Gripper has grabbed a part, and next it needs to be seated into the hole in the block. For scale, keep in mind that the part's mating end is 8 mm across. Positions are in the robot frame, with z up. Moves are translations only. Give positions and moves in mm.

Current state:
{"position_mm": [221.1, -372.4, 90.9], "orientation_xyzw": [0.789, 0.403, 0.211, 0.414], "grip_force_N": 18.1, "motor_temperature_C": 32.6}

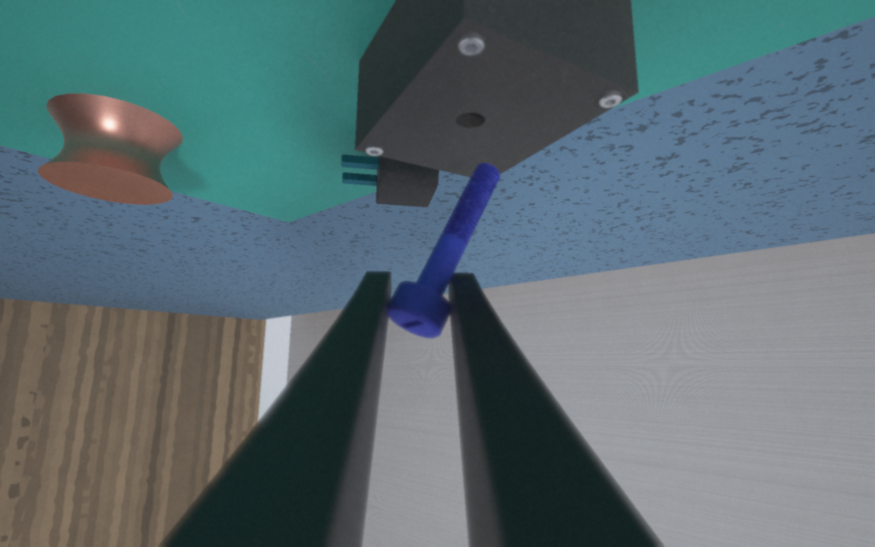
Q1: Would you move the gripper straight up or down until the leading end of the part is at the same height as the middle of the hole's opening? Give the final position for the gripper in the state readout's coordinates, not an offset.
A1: [221.1, -372.4, 70.6]
